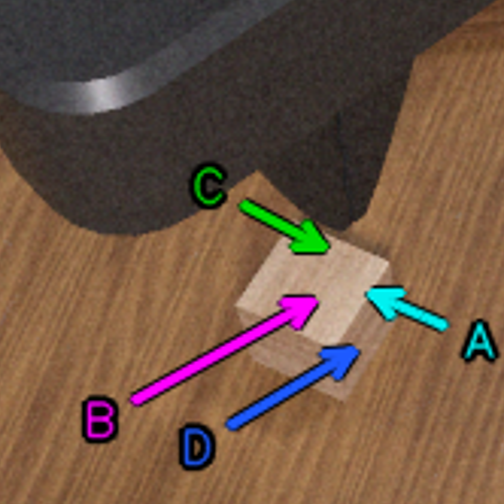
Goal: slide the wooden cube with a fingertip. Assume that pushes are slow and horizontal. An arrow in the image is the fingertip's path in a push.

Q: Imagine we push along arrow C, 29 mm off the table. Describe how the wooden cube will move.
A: It slides, and turns clockwise by about 25° (seen from above).
